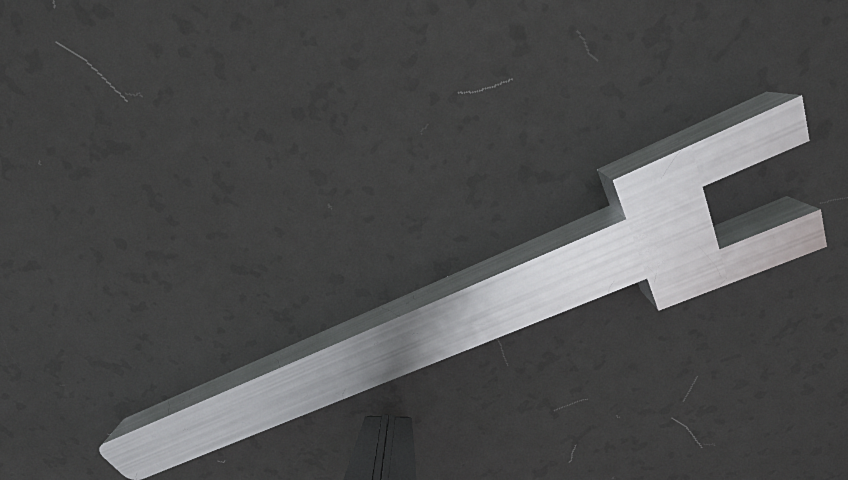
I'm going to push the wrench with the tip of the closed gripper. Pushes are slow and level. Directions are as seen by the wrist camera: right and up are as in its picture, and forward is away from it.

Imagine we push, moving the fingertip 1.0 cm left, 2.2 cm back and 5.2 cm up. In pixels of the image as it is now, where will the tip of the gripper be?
(337, 236)

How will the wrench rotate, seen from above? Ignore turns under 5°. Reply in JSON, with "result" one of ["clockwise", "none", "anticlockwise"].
{"result": "clockwise"}

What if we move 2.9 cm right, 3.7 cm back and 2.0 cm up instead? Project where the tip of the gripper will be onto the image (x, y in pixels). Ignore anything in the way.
(524, 402)
